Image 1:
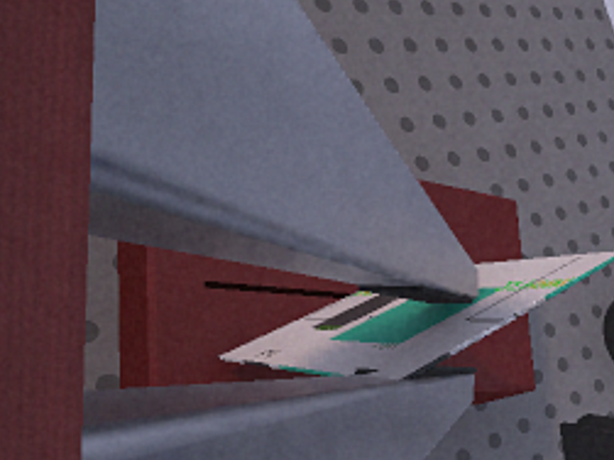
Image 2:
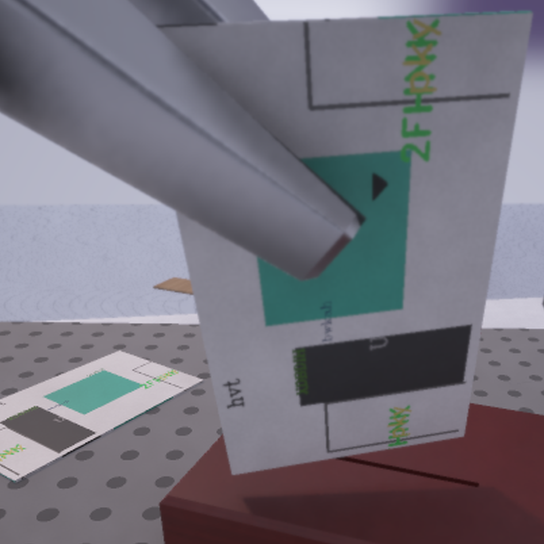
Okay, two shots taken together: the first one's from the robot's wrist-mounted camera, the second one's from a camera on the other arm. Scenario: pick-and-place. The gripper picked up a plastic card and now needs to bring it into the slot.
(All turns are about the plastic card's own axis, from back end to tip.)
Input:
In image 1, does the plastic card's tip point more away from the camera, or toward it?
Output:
away
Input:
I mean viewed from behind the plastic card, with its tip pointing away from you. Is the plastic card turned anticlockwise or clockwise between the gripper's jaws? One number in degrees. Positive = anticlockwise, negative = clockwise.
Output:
28
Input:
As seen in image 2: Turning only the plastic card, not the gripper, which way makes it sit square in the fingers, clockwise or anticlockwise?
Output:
clockwise
